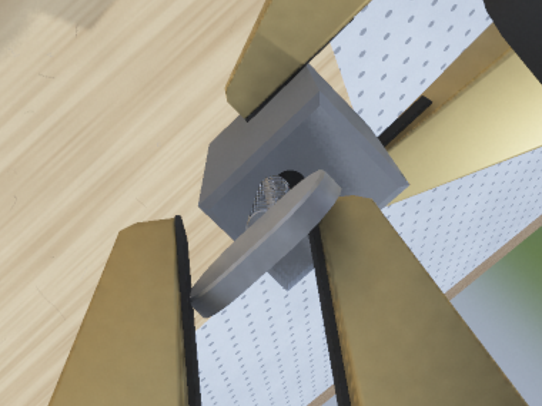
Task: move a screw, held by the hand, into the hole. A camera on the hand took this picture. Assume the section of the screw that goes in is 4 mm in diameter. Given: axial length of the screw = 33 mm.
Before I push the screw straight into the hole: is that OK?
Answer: Not yet. Swing the screw's back end 3° right and 7° to the far side, pivoting on its tip. Shift the screw 2 mm right and 1 mm to the far side. Then guide it straight in.
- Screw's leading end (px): (274, 190)
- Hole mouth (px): (289, 186)
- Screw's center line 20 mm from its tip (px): (265, 226)
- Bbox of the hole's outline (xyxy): [272, 170, 307, 203]
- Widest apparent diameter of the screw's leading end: 31 px
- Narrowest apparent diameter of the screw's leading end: 30 px
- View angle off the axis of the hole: 17°
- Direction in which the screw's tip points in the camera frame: [0.13, -0.21, 0.97]
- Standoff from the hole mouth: 3 mm
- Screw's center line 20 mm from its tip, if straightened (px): (281, 247)
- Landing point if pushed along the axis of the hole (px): (273, 184)
